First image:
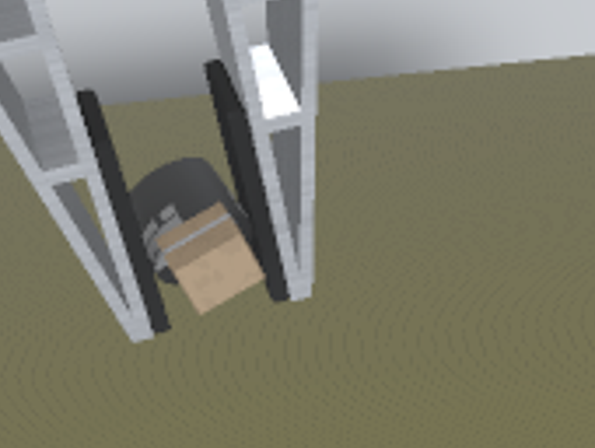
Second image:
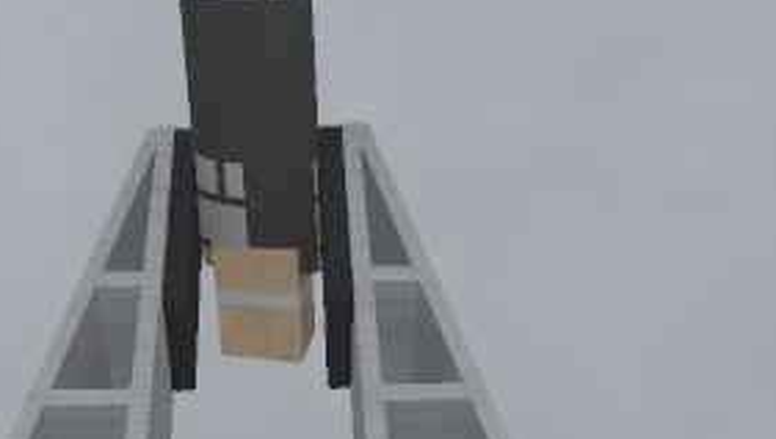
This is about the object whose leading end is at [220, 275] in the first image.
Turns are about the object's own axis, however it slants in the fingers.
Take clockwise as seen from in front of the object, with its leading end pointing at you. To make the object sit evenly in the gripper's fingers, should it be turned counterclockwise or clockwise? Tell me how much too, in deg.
15° clockwise
